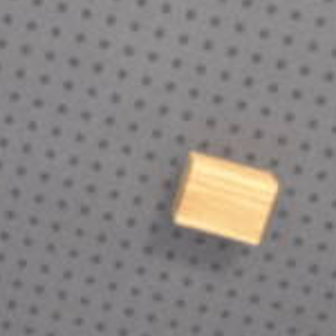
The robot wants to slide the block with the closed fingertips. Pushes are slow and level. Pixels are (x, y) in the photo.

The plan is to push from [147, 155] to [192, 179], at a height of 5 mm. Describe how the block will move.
It slides along with almost no turn.
